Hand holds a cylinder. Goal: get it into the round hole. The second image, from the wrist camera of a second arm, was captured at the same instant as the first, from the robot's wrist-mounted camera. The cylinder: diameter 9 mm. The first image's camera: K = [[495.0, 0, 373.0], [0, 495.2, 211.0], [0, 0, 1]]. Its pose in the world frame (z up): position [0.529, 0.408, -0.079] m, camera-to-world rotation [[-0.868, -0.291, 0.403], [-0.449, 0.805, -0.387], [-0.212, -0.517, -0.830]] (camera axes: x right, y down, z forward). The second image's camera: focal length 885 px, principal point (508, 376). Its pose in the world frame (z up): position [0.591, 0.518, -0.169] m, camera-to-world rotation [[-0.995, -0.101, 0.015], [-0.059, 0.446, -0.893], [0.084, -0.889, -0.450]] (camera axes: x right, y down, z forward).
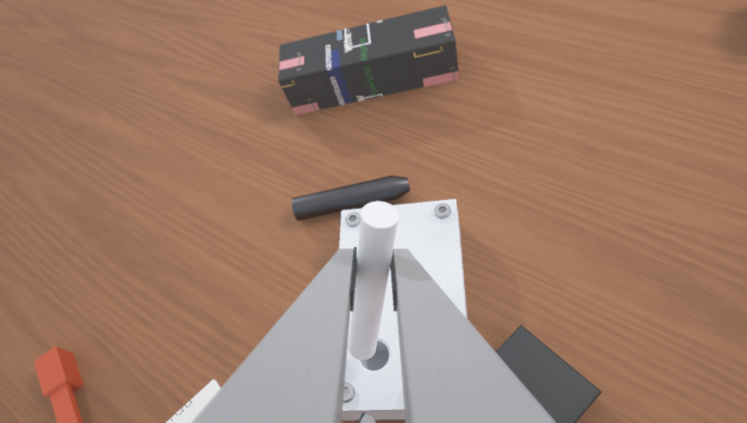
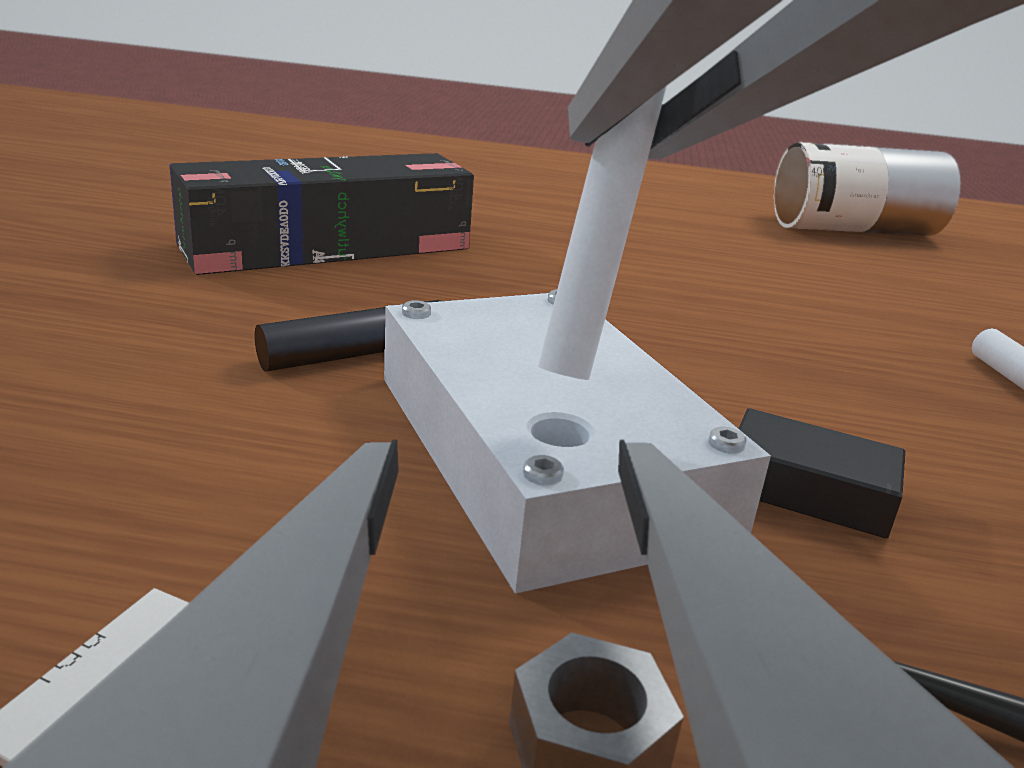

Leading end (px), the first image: (362, 347)
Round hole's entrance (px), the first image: (373, 354)
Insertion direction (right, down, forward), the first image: [0.21, 0.52, 0.83]
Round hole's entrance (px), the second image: (560, 429)
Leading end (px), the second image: (563, 372)
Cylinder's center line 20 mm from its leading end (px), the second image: (593, 257)
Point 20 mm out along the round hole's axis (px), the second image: (573, 325)
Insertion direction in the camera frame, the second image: [-0.08, 0.89, 0.45]
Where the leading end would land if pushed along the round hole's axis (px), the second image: (556, 432)
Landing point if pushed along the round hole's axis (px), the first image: (370, 357)
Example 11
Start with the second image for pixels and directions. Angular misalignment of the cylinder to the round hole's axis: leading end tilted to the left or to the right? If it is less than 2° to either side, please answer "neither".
Left
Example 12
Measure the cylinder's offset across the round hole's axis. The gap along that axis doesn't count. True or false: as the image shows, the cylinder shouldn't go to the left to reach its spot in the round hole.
True
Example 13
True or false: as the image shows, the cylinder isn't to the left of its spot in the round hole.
False
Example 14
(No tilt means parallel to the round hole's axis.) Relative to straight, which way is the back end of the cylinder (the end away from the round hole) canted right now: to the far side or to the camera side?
Far side
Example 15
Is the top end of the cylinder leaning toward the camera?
No
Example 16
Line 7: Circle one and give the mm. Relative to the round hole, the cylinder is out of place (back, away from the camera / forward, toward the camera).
Forward, toward the camera, 1.4 mm
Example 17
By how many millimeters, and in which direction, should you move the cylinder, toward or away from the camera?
1.4 mm away from the camera
